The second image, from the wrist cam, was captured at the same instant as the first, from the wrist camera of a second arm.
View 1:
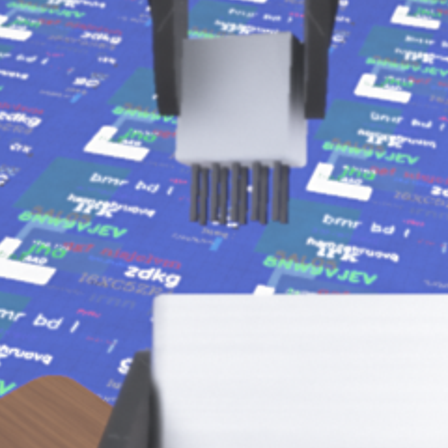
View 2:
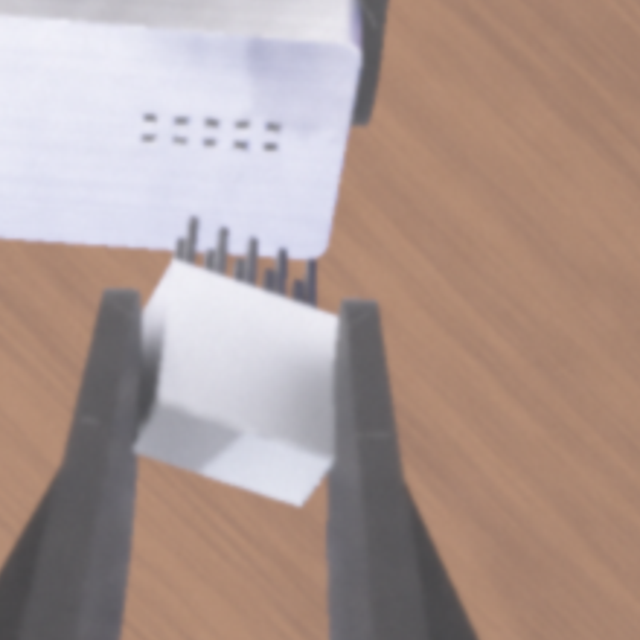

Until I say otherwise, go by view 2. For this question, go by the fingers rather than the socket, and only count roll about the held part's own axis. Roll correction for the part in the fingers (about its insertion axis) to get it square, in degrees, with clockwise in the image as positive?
-21.8°
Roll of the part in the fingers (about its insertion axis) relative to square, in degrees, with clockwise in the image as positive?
21.8°
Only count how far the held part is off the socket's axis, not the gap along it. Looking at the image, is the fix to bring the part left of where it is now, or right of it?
The fix is to bring it left.
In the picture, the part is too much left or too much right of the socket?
Too much right
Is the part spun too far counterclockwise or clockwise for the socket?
Clockwise
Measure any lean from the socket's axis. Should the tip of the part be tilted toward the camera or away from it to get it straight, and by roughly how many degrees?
Toward the camera, 10.4°
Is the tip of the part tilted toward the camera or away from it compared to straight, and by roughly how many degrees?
Away from the camera, 10.4°
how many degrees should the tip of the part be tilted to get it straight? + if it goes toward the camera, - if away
+10.4°
